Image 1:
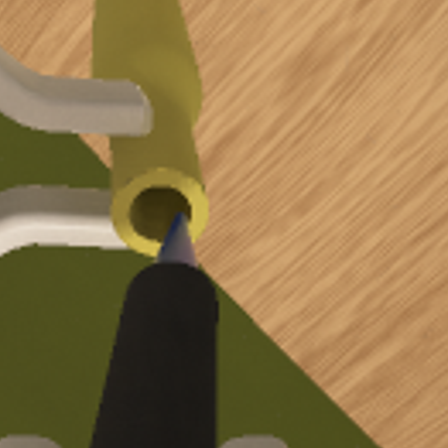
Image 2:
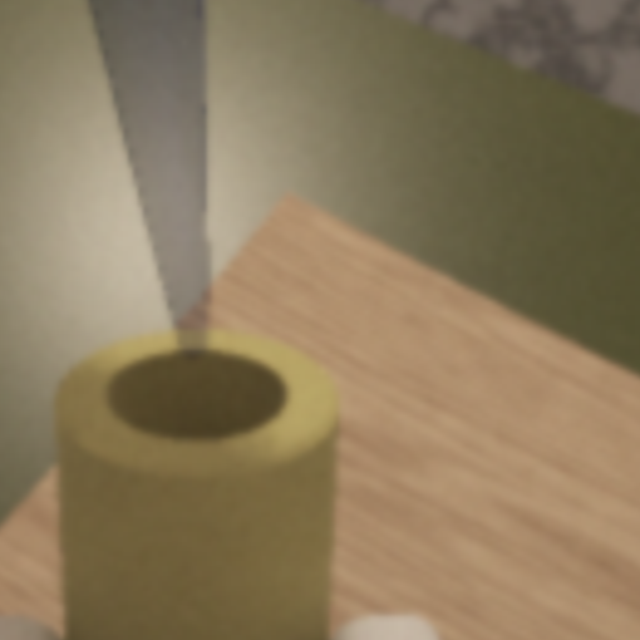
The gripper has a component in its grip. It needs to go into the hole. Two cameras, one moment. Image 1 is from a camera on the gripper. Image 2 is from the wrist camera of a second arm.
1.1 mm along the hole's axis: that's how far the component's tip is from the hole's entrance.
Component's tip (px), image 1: [180, 217]
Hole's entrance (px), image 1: [160, 214]
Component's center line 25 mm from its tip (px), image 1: [175, 270]
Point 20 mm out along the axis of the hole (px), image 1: [166, 269]
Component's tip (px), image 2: [194, 347]
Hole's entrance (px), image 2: [196, 393]
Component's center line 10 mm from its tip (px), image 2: [173, 196]
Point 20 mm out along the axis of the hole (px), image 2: [196, 51]
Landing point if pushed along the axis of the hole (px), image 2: [194, 364]
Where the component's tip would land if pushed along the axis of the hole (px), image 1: [180, 214]
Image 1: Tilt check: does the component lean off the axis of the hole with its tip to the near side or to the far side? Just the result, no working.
Far side
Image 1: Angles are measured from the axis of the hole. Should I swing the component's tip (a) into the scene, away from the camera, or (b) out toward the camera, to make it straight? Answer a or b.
b
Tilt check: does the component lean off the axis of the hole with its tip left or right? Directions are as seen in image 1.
Right
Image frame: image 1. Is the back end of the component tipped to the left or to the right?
left
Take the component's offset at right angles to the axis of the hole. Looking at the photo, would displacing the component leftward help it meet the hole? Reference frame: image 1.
Yes
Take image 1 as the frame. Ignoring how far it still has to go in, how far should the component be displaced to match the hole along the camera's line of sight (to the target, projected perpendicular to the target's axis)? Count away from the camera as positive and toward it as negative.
-0.6 mm
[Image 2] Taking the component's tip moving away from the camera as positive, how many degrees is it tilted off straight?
6°
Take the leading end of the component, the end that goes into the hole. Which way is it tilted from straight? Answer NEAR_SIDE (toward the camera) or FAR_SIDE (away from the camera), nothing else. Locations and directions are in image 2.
FAR_SIDE
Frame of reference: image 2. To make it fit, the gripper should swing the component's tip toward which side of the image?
Left
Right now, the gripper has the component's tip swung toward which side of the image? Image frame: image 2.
Right
